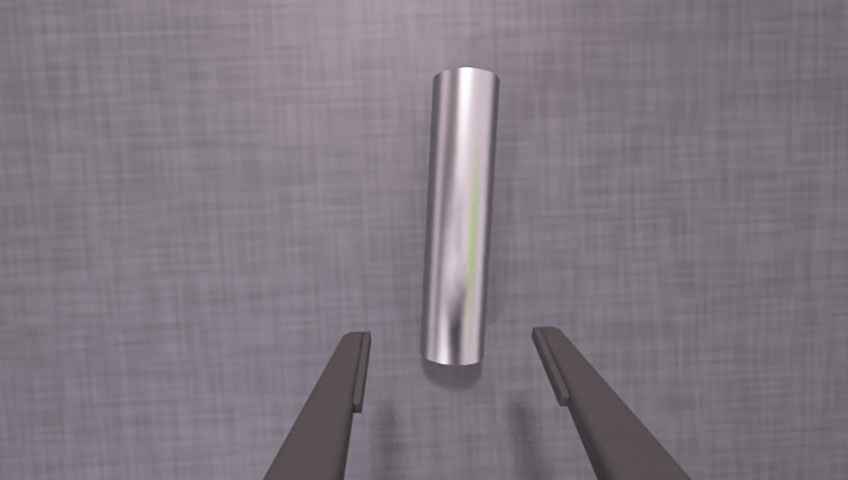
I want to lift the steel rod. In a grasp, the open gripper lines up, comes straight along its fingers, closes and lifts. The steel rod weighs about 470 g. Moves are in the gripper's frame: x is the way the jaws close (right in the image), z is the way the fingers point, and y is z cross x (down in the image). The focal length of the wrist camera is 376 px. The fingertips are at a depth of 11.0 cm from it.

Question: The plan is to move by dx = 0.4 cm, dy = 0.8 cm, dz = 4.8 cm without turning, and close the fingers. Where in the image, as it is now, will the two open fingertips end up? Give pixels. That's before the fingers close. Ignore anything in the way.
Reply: [394, 270] and [507, 268]

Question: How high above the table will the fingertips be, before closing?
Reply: 1.1 cm

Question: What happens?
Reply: It's held firmly, and lifts cleanly.

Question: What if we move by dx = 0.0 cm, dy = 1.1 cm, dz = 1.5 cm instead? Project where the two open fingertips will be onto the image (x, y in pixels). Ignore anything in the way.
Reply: [377, 330] and [515, 326]

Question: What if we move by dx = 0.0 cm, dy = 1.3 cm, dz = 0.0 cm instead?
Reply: [374, 368] and [526, 363]

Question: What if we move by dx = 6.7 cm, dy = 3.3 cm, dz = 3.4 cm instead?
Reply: [546, 336] and [657, 333]

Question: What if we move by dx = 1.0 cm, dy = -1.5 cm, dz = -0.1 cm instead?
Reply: [402, 294] and [575, 289]
